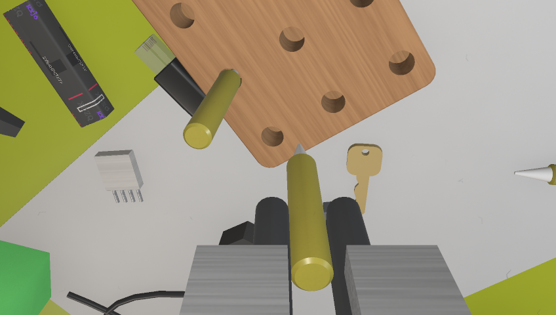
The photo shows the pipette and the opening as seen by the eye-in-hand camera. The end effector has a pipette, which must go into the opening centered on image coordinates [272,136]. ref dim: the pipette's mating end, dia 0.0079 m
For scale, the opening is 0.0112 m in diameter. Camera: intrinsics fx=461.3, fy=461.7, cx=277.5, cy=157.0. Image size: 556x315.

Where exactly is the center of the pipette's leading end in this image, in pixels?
(299, 145)
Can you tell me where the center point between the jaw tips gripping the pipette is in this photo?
(306, 223)
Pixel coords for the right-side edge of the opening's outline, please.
(283, 139)
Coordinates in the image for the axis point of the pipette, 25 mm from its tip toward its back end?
(302, 176)
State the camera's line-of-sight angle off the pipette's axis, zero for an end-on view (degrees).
25
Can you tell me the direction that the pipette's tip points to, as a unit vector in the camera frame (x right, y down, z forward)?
[0.00, -0.45, 0.90]
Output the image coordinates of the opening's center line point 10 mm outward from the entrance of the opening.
(269, 146)
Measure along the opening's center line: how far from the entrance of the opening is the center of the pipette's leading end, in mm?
43 mm
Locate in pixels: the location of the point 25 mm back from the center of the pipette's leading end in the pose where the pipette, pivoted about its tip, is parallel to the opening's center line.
(294, 180)
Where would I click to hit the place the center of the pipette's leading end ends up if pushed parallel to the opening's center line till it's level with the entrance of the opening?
(305, 102)
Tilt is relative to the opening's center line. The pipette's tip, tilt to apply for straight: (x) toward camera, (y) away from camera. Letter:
x
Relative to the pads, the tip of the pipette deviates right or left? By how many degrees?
0°
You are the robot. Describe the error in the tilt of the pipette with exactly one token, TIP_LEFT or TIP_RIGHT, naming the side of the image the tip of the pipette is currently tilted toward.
TIP_LEFT
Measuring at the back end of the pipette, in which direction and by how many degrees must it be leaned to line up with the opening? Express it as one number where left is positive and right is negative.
+6°
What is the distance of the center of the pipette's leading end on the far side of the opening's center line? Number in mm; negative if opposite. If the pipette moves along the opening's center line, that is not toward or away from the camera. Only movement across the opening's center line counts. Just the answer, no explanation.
-22
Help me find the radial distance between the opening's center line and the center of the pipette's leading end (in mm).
25
